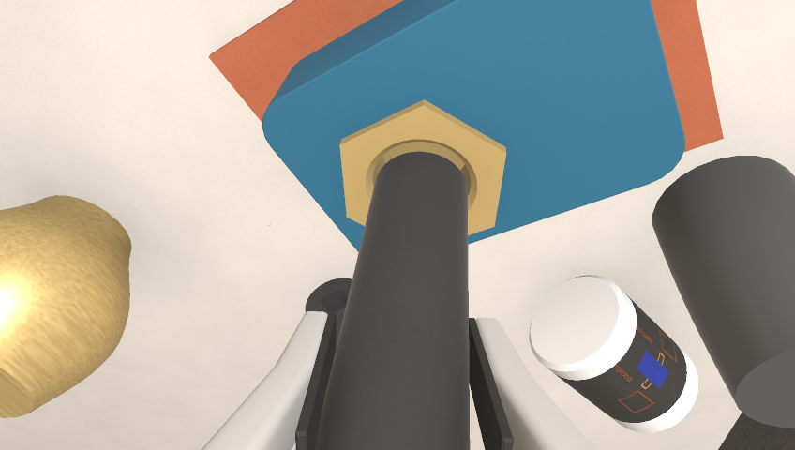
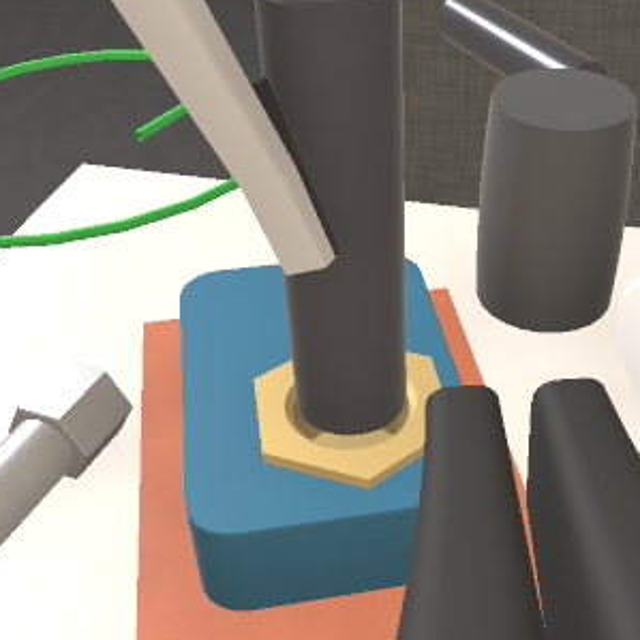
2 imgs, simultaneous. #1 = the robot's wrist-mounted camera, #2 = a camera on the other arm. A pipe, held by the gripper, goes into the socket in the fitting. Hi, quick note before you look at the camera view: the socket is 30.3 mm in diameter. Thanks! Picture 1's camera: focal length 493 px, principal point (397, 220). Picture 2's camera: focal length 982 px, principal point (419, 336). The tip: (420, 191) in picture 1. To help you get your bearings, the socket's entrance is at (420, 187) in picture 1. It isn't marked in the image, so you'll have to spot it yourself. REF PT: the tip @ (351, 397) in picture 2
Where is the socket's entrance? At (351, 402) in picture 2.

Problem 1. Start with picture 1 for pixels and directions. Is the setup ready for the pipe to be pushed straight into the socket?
Yes. It's lined up and straight, so push it straight in.

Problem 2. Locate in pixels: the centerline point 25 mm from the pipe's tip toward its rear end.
(414, 247)

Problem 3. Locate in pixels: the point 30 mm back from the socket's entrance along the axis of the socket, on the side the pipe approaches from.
(413, 256)

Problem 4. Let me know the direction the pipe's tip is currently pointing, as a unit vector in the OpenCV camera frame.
[0.10, -0.64, 0.76]

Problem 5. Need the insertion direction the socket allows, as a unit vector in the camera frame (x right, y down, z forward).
[0.10, -0.65, 0.75]

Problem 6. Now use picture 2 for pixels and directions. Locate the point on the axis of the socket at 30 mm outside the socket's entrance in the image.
(347, 309)

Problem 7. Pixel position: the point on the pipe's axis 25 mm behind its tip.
(347, 319)

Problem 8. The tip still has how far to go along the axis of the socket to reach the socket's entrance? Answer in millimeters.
1.7 mm

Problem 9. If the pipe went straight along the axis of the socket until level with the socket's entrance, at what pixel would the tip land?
(351, 401)

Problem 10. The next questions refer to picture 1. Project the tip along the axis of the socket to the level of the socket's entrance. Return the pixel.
(421, 187)
